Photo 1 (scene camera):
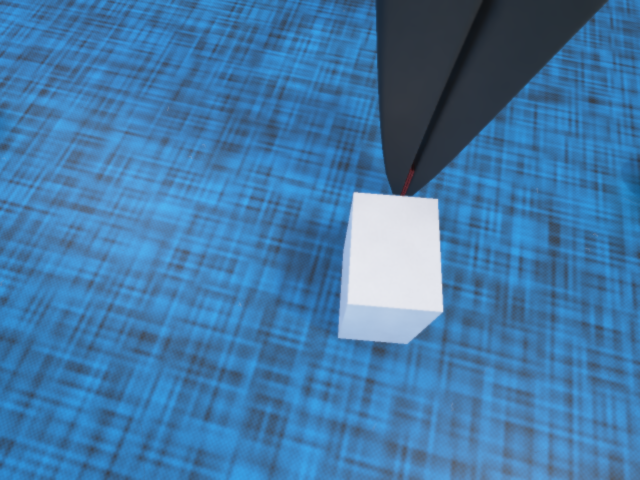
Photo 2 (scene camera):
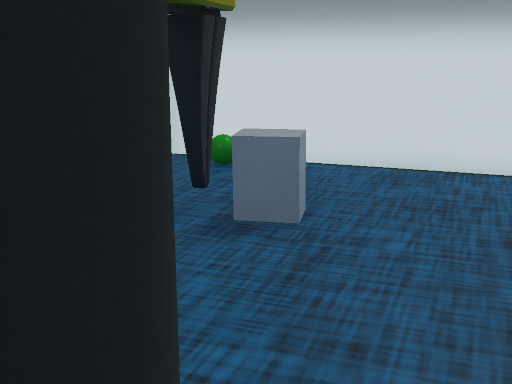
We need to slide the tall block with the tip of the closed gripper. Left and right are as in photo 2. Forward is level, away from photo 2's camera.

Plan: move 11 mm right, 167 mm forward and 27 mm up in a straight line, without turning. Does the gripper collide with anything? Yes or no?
No
